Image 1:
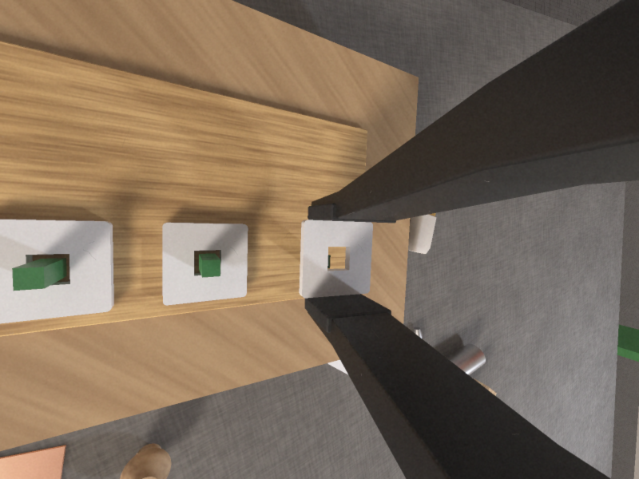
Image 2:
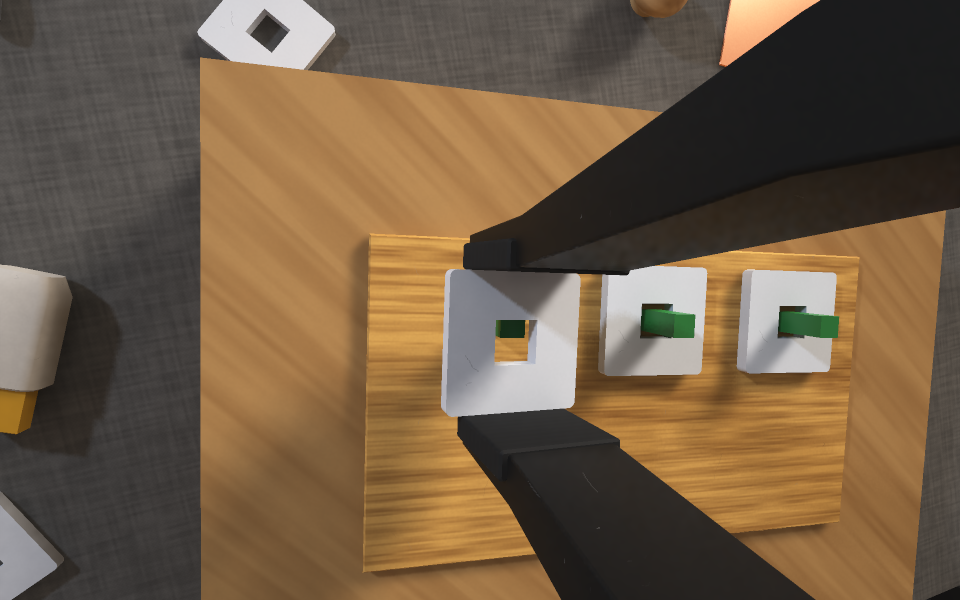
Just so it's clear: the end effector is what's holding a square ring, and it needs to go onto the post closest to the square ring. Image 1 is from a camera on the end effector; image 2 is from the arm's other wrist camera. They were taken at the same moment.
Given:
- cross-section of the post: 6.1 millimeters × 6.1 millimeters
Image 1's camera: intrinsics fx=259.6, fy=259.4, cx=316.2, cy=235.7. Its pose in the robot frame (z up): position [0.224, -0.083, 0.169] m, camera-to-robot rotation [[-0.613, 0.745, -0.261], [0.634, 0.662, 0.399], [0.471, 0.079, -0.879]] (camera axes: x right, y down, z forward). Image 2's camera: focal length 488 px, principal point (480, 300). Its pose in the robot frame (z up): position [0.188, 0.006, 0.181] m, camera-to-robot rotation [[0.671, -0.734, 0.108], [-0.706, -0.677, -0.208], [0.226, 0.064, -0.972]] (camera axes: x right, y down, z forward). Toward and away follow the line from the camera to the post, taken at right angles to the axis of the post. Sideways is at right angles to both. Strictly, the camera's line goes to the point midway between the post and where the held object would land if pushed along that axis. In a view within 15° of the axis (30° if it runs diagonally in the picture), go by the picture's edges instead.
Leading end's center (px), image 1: (334, 257)
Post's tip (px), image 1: (324, 262)
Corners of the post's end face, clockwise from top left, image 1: (318, 255), (330, 255), (330, 268), (318, 269)
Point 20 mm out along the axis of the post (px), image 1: (351, 271)
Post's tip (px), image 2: (512, 325)
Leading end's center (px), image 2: (508, 339)
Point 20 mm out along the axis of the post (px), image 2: (542, 336)
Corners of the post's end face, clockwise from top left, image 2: (500, 312), (525, 312), (524, 337), (500, 337)
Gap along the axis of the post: 5 mm
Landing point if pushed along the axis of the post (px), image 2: (502, 336)
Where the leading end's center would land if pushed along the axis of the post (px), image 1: (329, 255)

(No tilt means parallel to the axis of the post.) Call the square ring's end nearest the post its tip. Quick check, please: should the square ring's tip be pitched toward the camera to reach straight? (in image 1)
Yes

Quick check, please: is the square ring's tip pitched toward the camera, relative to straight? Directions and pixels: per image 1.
No

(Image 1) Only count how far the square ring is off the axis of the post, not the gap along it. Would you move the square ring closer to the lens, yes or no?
Yes

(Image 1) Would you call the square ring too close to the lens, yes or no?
No

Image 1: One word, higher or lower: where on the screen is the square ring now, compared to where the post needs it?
higher

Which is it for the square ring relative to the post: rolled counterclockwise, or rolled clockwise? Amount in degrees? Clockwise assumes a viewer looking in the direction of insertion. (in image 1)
0°
